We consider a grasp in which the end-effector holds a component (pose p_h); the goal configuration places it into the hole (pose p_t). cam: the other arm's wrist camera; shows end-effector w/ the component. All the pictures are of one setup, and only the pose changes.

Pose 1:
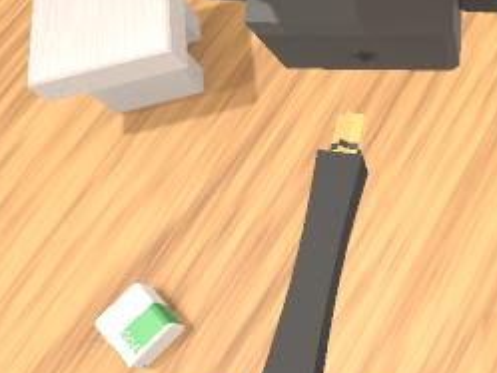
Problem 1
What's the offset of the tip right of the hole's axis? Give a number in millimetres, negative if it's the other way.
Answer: -1.3
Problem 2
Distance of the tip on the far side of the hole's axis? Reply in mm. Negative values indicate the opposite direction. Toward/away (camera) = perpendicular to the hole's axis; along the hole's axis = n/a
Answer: +4.1
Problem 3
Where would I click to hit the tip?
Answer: [353, 117]
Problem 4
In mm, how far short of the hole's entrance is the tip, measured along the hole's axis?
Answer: 10.4 mm

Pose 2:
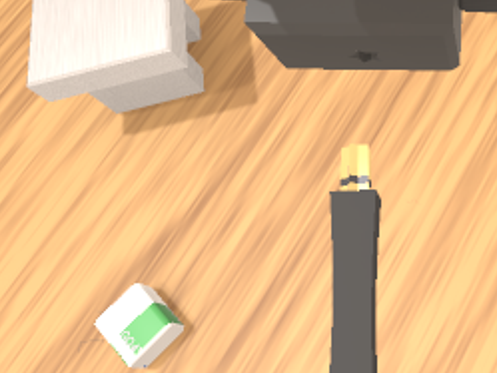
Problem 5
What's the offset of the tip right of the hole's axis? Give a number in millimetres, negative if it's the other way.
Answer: -0.3
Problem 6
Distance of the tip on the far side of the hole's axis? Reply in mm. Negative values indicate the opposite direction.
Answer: +4.7
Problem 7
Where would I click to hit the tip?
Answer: [356, 147]
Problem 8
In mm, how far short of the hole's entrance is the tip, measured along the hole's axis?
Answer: 15.8 mm

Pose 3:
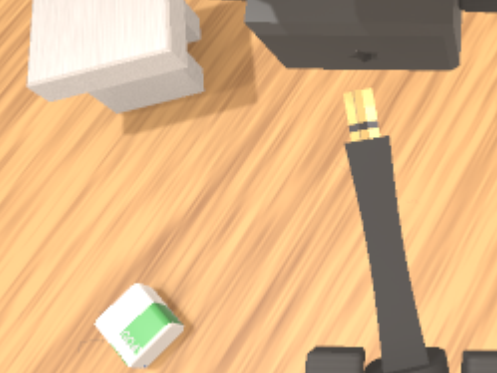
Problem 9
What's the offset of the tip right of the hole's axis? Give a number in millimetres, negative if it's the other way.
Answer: -0.7
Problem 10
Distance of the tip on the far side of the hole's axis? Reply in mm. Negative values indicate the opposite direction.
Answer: +0.9
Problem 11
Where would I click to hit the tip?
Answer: [359, 90]
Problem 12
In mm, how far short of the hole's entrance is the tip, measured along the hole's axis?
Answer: 6.3 mm

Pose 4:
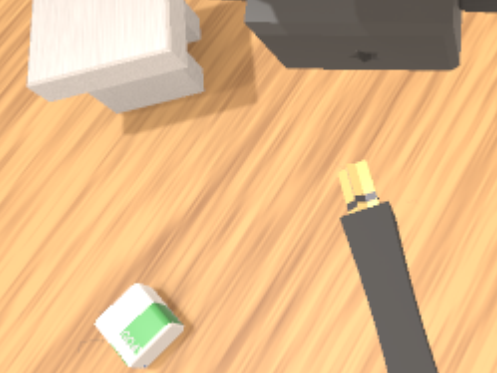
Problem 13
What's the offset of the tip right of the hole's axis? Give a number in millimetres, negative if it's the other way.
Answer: -0.5
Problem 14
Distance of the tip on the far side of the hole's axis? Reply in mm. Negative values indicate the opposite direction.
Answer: -4.0
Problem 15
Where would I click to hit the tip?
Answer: [354, 167]
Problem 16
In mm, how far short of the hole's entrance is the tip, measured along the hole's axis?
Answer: 21.2 mm

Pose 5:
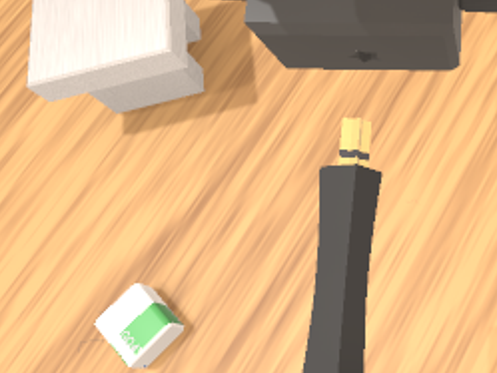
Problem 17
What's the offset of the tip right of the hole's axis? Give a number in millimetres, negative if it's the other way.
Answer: -0.9
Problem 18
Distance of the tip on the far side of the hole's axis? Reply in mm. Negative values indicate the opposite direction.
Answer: +3.4
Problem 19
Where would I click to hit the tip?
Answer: [355, 121]
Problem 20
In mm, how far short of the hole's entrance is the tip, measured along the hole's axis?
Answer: 11.3 mm

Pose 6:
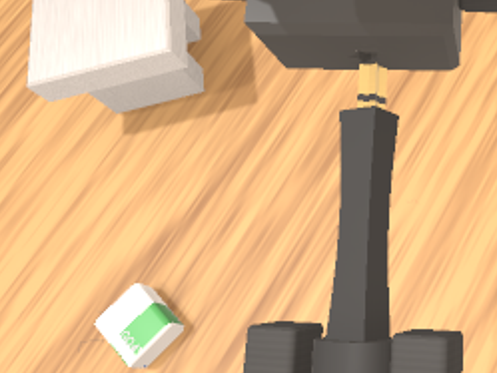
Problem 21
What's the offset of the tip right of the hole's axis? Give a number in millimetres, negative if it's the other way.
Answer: +1.3
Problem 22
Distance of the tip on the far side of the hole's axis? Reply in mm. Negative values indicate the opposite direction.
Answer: +5.0
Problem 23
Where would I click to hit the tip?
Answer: [372, 67]
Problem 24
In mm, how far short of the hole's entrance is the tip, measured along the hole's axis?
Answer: 0.2 mm

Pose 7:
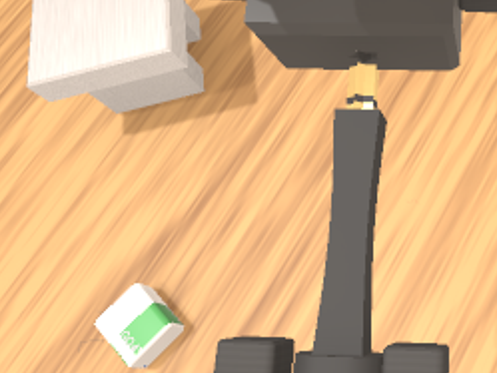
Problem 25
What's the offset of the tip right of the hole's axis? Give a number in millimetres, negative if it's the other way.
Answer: 0.0
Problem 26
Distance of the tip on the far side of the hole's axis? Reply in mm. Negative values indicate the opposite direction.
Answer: 0.0
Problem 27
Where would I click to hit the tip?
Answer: [365, 67]
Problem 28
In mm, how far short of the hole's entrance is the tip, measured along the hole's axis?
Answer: 2.1 mm

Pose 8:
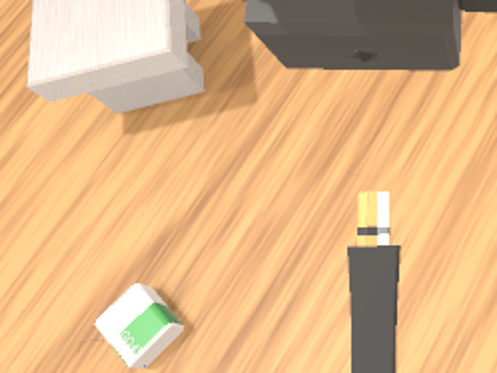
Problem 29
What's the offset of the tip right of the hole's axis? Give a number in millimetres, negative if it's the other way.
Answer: +3.3
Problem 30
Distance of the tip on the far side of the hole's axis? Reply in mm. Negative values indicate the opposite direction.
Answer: -2.2
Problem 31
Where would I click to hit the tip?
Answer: [375, 192]
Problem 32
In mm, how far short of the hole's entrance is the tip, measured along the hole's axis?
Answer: 24.8 mm
